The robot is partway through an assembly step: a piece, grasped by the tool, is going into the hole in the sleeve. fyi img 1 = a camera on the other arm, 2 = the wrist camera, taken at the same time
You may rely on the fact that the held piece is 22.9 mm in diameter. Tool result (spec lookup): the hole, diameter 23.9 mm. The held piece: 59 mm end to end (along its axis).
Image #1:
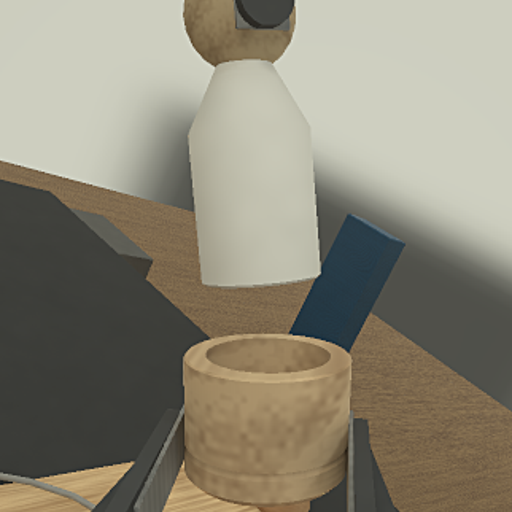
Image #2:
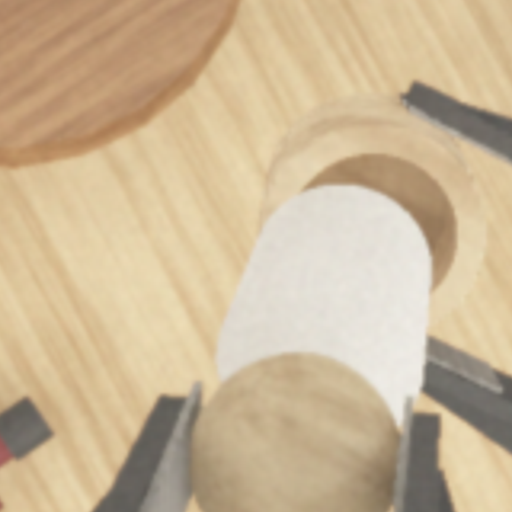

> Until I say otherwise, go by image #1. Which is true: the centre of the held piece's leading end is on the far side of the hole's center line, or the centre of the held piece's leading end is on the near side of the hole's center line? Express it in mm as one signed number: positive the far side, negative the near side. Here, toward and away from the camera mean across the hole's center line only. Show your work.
Image #1: leading end at [261, 280], hole at [268, 354]
Image #2: leading end at [342, 267], hole at [372, 236]
Let g be the gap along the axis, d the offset away from image #1's camera, and s the offset to the right in image #1
s ≈ -1.6 mm
In image #1 it looks 14.2 mm out along the axis: 0.96 g + 0.28 d = 14.2
In image #2 it looks -4.3 mm across the axis (right is positive): -0.88 d + 0.48 s = -4.3
Solving: g = 13.6 mm, d = 4.0 mm
Answer: 4.0

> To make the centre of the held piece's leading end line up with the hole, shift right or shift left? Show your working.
Leading end at [261, 280], hole at [268, 354]
Gap along the axis ≈ 13.6 mm
Pushed straight in, it lands at [260, 348]
Its miss has a component of 8.1 px left
Scale that way ≈ 5.17 px/mm
Offset = 8.1 / 5.17 = 1.6 mm
Answer: right

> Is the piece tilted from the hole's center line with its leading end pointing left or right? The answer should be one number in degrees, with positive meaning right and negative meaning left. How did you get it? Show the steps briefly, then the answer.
Leading end at [261, 280]
30 mm back along its center line: [248, 120]
If it were straight, that would be at [264, 119]
The difference has a component of 16.4 px left
At about 5.41 px/mm, that's 16.4 / 5.41 = 3.0 mm
Its tail end leans asin(3.0 / 30) = 6° that way, so its leading end points right
Answer: 6
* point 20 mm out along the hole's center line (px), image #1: [270, 250]
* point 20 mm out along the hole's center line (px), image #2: [377, 284]
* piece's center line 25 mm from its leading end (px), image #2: [322, 351]
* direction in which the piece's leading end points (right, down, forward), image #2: [0.07, -0.30, 0.95]
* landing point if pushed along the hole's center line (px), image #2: [341, 236]
